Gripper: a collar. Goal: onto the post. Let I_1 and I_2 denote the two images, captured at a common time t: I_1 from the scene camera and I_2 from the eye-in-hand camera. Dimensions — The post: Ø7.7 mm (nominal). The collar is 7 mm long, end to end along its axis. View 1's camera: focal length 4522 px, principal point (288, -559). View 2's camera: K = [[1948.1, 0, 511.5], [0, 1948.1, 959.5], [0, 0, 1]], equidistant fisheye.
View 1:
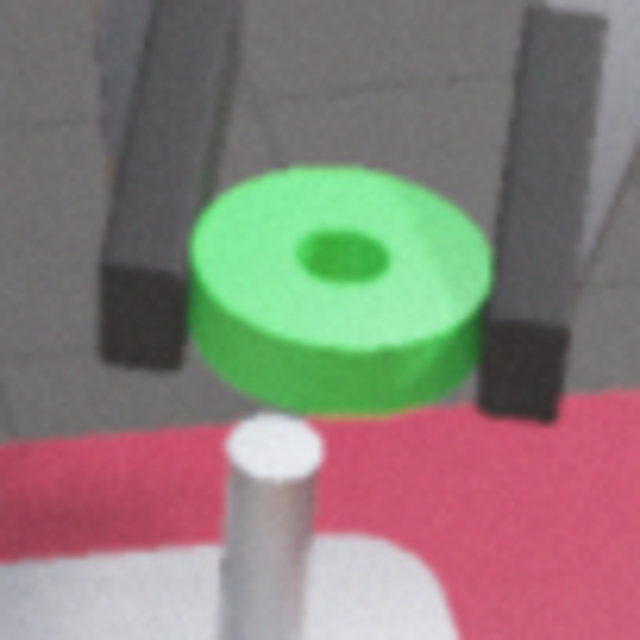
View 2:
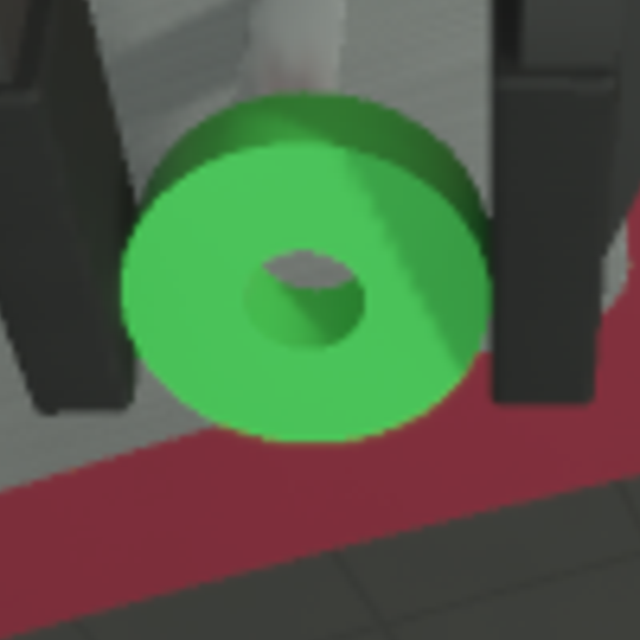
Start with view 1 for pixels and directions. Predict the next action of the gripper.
Tilt the collar's rear end 2.9° to the near side, pivoting on its leading end. Shift the collar 4 mm left and 2 mm to the near side. Then push it straight on.
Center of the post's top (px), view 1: (275, 447)
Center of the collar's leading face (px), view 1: (335, 329)
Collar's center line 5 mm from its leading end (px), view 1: (340, 279)
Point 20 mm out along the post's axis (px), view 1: (291, 257)
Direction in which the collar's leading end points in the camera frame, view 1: [-0.07, 0.90, 0.43]
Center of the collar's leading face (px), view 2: (312, 241)
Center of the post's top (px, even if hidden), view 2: (271, 178)
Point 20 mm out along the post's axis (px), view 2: (245, 345)
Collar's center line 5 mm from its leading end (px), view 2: (307, 281)
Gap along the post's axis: 11 mm
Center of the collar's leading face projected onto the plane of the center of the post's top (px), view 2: (323, 152)
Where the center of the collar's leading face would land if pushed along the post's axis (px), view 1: (326, 436)
